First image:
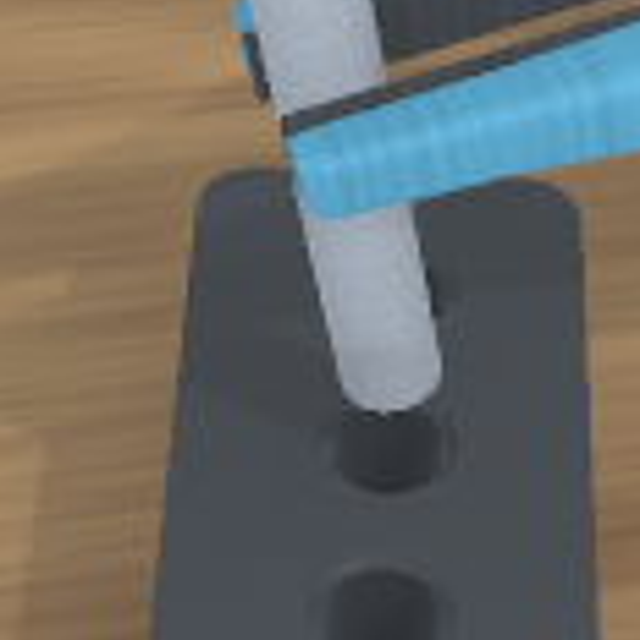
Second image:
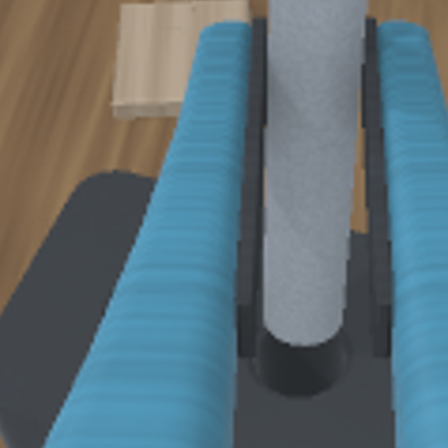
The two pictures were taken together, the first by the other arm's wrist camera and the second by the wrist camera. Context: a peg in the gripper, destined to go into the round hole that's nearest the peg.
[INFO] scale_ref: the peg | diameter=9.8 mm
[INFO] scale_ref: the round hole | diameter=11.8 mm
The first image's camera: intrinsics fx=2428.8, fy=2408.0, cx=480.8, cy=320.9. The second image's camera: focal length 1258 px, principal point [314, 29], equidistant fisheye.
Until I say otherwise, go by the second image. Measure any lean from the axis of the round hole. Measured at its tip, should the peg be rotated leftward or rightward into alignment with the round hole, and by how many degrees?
Rightward, 4°

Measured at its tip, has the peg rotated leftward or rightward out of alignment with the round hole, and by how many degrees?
Leftward, 4°

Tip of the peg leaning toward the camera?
Yes
